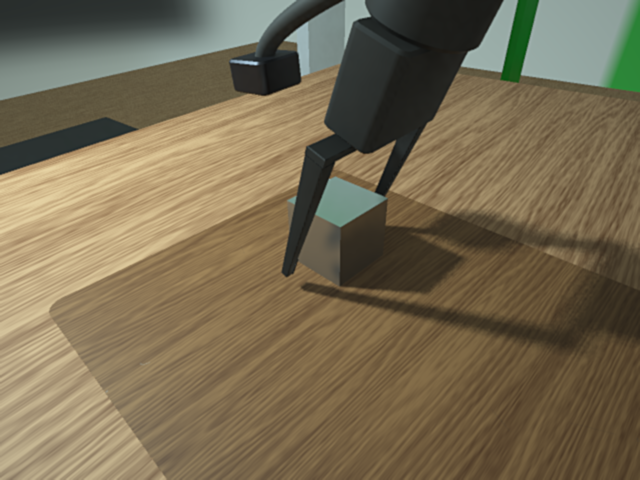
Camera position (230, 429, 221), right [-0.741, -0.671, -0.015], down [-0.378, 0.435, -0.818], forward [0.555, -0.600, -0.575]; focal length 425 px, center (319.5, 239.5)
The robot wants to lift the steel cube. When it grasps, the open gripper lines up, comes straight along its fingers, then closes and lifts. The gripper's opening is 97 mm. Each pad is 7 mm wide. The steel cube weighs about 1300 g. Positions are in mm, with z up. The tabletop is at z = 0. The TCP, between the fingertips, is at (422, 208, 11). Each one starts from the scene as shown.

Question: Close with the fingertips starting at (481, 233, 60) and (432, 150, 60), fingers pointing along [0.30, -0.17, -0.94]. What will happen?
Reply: The fingers miss it, and close on air.

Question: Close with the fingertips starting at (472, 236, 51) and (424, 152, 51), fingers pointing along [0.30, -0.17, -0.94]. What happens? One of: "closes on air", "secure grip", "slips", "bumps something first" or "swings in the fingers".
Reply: slips

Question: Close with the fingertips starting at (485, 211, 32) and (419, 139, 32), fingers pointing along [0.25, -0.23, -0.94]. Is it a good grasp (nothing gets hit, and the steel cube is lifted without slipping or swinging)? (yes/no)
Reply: no

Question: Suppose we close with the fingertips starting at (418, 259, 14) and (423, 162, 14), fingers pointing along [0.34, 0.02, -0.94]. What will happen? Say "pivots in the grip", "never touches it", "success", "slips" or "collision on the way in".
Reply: success

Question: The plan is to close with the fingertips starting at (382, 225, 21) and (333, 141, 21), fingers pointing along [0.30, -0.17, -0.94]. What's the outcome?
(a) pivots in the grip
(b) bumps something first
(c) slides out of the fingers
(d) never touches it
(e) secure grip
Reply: d
